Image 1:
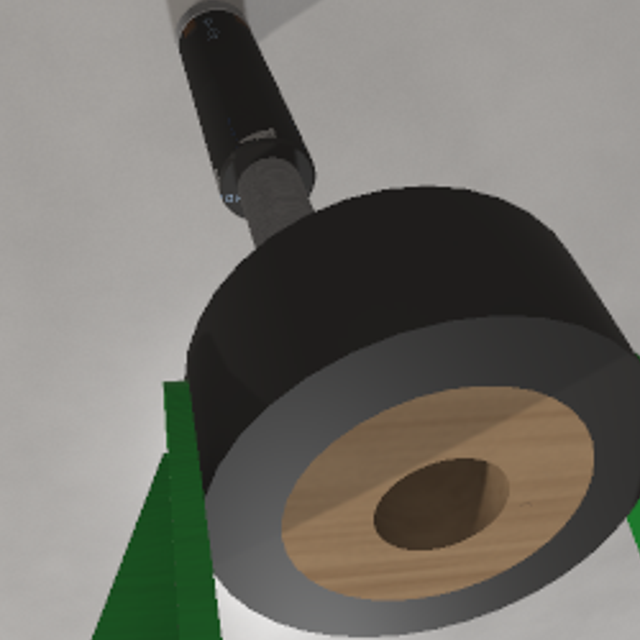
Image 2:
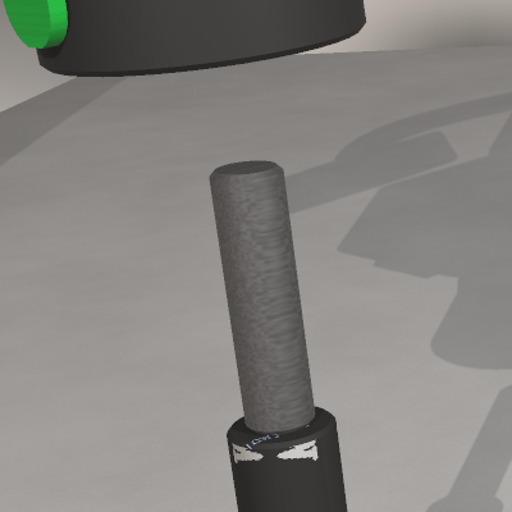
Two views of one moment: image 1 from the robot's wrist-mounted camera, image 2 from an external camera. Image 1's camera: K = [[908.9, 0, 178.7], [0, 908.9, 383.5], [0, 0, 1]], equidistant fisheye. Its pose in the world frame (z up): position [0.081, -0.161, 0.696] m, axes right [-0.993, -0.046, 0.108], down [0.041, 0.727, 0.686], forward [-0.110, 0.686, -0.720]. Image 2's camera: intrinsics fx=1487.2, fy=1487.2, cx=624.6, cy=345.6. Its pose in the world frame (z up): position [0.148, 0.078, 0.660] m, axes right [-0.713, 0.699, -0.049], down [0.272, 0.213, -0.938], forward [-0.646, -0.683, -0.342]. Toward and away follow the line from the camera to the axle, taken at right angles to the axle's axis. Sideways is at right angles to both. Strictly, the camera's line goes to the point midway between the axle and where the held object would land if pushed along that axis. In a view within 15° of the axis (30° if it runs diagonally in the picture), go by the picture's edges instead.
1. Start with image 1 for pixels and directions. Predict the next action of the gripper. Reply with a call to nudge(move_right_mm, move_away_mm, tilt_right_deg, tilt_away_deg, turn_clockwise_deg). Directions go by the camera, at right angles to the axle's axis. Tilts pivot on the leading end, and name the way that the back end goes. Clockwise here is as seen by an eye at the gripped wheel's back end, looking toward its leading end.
nudge(-6.1, 7.7, 2, 2, 0)
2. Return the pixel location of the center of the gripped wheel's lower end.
x=391, y=362
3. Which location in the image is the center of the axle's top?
x=324, y=340
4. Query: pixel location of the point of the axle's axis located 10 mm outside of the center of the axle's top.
x=344, y=399
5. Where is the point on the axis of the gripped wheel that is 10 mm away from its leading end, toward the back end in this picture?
x=417, y=433
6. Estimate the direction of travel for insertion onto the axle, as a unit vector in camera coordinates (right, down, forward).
[-0.11, -0.69, 0.72]
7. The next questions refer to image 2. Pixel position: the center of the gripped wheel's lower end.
x=207, y=45
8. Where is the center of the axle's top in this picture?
x=245, y=167
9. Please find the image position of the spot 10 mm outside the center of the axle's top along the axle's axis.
x=235, y=90
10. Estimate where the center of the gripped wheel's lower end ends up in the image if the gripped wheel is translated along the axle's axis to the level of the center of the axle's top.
x=223, y=155
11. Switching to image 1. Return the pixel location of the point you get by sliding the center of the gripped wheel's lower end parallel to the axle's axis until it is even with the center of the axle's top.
x=355, y=275
